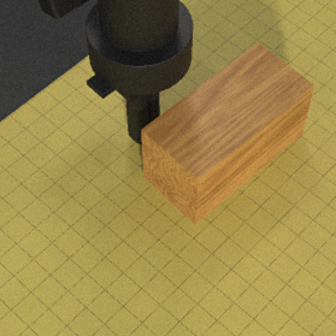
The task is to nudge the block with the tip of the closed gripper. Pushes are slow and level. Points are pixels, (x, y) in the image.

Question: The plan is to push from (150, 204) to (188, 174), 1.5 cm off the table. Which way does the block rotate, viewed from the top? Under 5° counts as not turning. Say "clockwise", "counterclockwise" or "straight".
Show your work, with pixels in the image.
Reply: In the image, it goes mostly right.
The center of mass is at (227, 132). Projected to the push's height, it's at (225, 145).
The push's line passes through the center of mass.
Pushing right, through the center of mass, slides it with almost no turn.
Answer: straight
